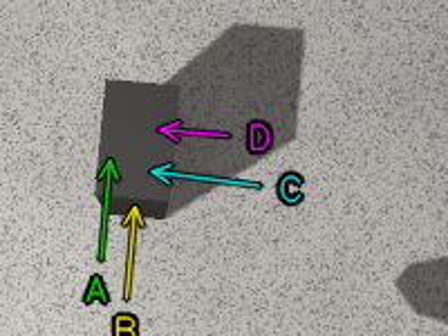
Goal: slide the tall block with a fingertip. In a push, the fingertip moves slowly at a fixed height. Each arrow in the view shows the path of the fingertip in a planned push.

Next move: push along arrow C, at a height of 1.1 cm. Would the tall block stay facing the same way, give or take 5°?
Yes.
